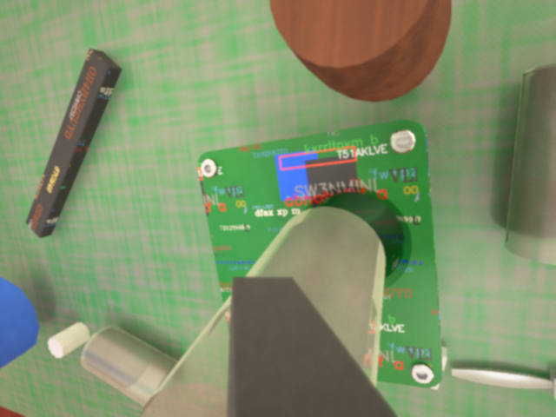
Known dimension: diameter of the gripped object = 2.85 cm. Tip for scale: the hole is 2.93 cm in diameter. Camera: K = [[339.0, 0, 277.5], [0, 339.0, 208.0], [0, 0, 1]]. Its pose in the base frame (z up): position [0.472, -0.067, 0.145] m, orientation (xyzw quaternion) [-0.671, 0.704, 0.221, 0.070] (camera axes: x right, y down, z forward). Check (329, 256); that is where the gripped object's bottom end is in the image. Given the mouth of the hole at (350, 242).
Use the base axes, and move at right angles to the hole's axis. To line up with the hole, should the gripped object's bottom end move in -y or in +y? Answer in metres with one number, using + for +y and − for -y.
-0.0033
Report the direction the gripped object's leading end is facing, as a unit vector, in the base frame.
[0.12, 0.07, -0.99]
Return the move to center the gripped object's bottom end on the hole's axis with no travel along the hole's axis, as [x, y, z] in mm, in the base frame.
[0.2, -3.3, 0.0]
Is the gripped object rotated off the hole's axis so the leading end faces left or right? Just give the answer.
left
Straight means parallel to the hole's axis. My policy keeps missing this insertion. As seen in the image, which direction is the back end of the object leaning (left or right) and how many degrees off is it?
Right, 5 degrees
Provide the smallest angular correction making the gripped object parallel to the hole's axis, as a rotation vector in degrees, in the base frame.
[-4, 7, 0]
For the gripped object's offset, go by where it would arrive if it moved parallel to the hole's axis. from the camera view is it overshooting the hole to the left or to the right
to the left
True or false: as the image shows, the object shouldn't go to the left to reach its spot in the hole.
True
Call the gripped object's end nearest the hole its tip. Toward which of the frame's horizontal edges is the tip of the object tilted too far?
Toward the top edge
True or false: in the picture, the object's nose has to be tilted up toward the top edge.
False
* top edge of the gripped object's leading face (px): (329, 211)
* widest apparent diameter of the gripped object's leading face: 98 px
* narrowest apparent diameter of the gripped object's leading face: 84 px
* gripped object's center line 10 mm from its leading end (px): (321, 275)
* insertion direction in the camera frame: [0.40, -0.22, 0.89]
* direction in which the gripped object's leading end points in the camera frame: [0.32, -0.34, 0.89]
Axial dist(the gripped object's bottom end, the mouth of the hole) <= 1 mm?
no
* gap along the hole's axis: 0.0118 m
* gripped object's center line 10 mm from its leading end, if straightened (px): (318, 270)
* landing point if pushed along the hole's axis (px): (339, 242)
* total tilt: 8°
